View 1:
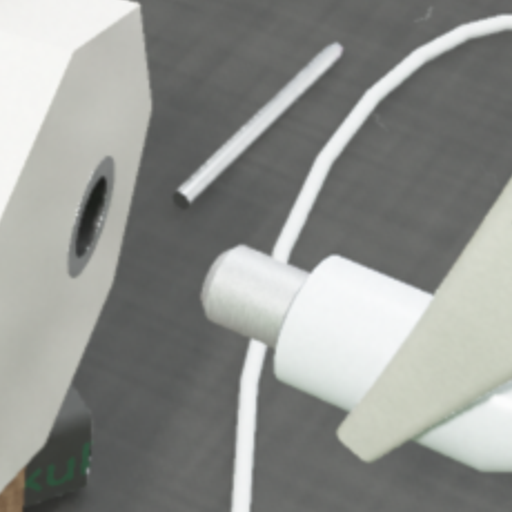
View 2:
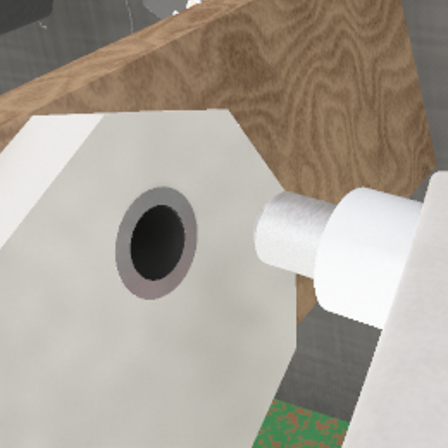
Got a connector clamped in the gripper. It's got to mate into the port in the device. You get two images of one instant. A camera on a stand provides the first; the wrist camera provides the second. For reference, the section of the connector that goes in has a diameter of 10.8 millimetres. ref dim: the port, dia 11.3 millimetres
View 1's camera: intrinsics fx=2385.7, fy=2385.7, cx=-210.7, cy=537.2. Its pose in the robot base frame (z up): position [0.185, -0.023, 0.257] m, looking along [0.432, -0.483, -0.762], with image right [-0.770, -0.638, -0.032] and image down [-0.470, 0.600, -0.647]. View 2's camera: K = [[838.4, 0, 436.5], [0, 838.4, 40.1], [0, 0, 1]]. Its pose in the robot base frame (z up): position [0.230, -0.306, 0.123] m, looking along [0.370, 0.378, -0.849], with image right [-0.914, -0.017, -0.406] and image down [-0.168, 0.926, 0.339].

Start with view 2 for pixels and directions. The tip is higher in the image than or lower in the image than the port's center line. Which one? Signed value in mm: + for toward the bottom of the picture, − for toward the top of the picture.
-3.7
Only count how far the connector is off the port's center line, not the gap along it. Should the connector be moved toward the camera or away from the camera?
toward the camera
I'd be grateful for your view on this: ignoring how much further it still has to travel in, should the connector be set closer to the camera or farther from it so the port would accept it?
closer
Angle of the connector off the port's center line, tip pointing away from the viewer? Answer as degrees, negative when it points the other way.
-4.6
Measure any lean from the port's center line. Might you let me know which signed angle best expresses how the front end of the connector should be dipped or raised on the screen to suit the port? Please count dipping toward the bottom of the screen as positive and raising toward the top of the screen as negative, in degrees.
+11.1°
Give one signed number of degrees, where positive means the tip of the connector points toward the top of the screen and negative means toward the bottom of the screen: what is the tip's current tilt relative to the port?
11.1
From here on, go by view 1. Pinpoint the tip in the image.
[216, 278]
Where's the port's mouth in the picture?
[91, 217]
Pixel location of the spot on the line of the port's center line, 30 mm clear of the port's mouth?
[307, 281]
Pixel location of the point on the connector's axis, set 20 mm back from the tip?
[350, 336]
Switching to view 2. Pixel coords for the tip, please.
[269, 224]
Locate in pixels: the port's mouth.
[158, 242]
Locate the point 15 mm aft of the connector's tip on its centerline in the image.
[355, 250]
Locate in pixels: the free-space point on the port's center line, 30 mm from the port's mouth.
[320, 254]
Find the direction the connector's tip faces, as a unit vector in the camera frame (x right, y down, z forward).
[-0.90, -0.15, 0.42]
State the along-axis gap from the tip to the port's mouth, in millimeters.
17.8
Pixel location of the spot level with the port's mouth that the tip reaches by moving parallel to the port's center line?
[179, 219]
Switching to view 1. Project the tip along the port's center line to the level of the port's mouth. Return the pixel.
[91, 241]
